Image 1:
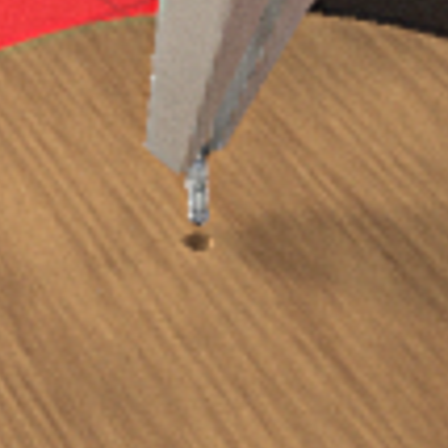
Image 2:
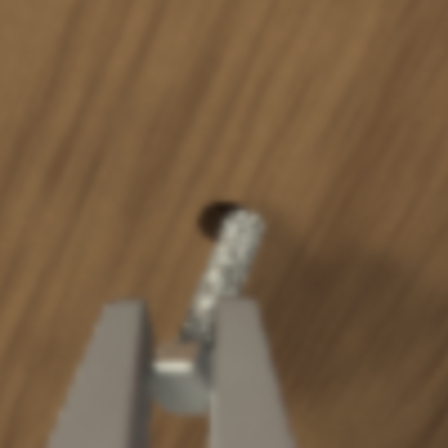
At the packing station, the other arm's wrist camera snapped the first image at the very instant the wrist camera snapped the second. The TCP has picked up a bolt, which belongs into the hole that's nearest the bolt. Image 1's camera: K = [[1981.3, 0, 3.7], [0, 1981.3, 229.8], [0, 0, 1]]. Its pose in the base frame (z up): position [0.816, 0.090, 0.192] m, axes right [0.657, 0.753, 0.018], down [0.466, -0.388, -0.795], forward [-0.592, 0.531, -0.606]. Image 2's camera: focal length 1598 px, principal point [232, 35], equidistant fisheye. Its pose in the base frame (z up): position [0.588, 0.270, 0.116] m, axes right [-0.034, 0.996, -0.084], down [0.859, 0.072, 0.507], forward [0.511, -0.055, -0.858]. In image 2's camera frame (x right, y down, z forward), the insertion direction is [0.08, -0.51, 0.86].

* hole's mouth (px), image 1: [197, 241]
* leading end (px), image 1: [198, 218]
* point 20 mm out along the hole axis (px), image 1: [208, 128]
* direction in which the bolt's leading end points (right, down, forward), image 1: [0.10, 0.72, 0.69]
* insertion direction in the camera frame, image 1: [-0.02, 0.80, 0.61]
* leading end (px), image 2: [245, 225]
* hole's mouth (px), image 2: [225, 223]
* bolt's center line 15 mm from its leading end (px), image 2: [194, 352]
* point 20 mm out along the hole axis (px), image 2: [199, 397]
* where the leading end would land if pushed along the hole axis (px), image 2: [247, 206]
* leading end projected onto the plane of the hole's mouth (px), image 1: [197, 231]
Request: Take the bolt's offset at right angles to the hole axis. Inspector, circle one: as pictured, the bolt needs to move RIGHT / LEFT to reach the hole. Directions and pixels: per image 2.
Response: Left
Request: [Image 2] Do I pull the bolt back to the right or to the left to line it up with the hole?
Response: left
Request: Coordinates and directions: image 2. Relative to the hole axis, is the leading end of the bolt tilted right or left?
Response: right
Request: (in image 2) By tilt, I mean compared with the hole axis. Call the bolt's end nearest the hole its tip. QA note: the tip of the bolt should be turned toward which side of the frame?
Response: Left
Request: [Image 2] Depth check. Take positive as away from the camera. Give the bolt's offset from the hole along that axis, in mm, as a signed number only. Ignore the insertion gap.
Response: -1.9
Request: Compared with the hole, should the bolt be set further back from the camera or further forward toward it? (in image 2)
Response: Further back
